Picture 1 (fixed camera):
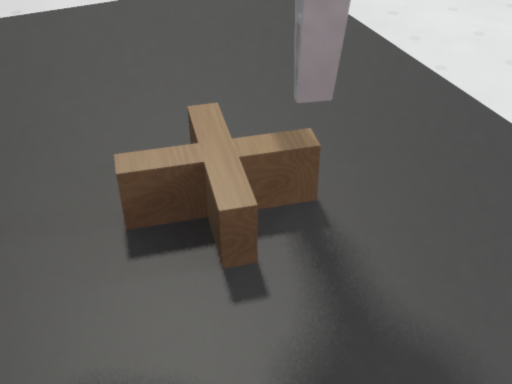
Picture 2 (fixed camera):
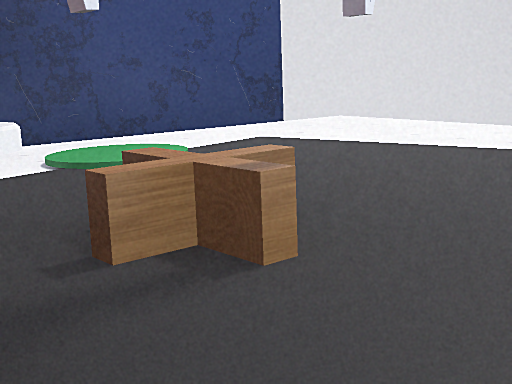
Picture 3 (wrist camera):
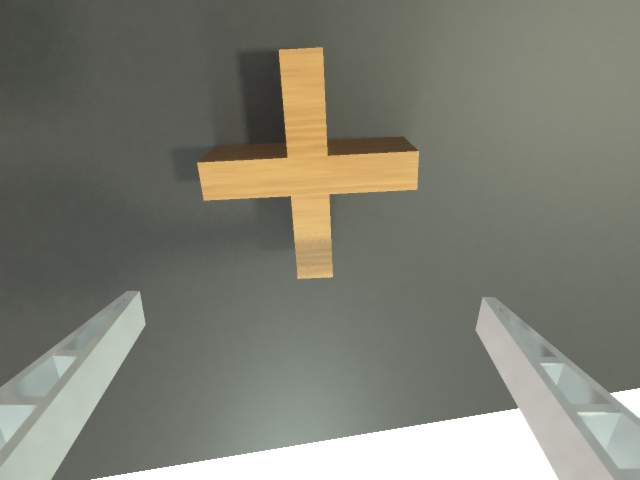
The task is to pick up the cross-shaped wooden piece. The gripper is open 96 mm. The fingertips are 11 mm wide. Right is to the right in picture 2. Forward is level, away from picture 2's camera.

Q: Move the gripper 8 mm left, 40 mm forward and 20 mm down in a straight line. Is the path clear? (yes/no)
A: yes
